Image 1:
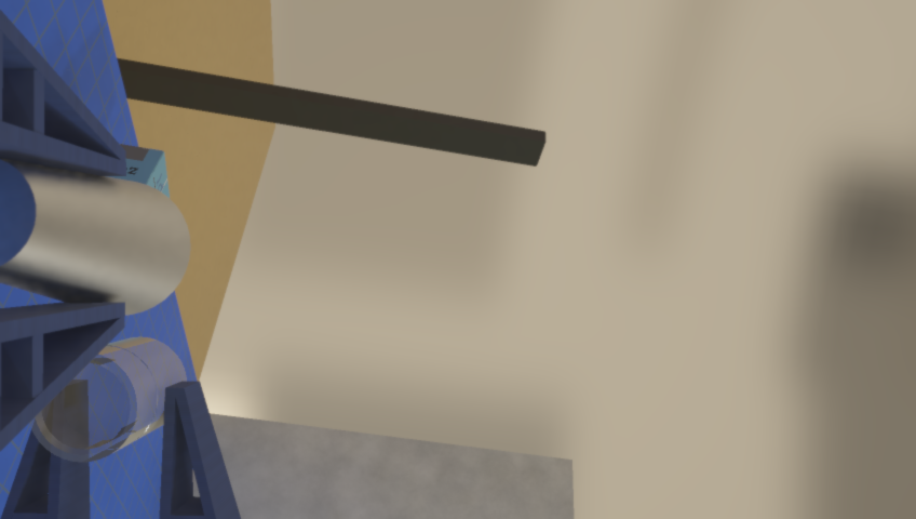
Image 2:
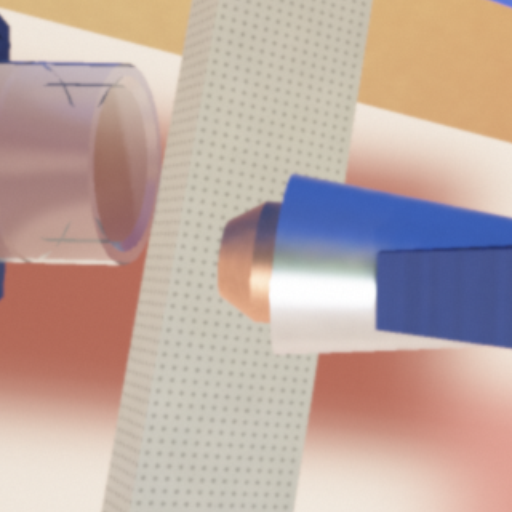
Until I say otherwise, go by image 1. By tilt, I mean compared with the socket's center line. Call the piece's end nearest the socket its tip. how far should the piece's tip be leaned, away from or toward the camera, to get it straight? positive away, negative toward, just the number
-4.5°

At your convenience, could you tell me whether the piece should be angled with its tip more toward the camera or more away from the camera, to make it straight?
Toward

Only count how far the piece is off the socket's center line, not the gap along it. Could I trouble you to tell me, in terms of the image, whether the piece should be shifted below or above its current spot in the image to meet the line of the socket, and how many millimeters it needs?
Below, 24 mm

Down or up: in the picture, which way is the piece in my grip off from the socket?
up

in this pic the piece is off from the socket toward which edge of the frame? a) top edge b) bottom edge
a

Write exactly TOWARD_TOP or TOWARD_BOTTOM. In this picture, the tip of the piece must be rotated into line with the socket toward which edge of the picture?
TOWARD_TOP

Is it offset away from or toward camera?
Toward
